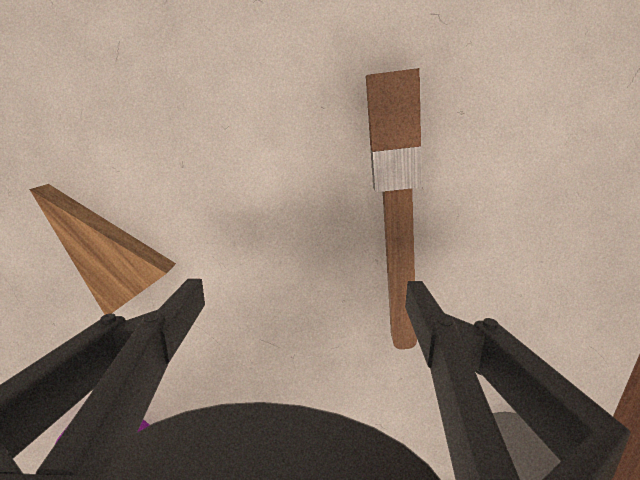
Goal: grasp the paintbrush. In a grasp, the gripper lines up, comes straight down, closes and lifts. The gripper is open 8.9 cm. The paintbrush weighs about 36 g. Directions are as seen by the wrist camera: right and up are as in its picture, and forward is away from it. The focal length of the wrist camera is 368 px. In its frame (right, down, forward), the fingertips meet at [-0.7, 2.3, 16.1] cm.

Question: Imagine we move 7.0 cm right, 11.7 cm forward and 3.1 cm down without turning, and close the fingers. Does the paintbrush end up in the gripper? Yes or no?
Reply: Yes

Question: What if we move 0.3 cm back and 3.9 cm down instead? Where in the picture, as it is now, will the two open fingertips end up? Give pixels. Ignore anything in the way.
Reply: [201, 383] and [407, 386]

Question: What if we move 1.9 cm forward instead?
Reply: [216, 286] and [398, 288]

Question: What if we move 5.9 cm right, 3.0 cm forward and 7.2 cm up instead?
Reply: [335, 146] and [507, 147]

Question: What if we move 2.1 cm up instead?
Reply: [203, 244] and [406, 246]

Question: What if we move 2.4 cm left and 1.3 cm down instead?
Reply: [149, 322] and [351, 324]

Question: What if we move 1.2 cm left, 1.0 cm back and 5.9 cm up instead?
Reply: [166, 152] and [382, 152]

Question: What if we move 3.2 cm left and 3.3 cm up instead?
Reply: [131, 217] and [333, 219]

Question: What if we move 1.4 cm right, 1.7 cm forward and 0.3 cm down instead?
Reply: [242, 293] and [425, 295]
